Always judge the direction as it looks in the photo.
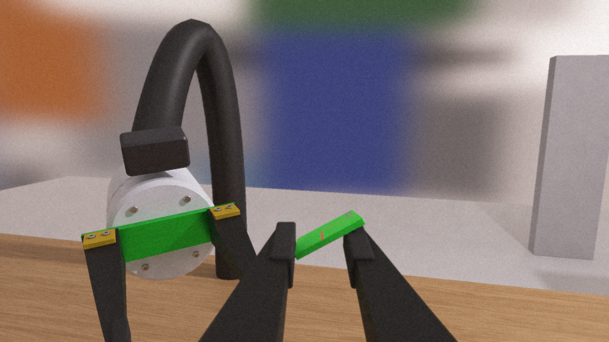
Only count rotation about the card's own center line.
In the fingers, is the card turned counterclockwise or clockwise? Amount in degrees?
Counterclockwise, 28°

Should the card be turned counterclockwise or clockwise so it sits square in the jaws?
Clockwise
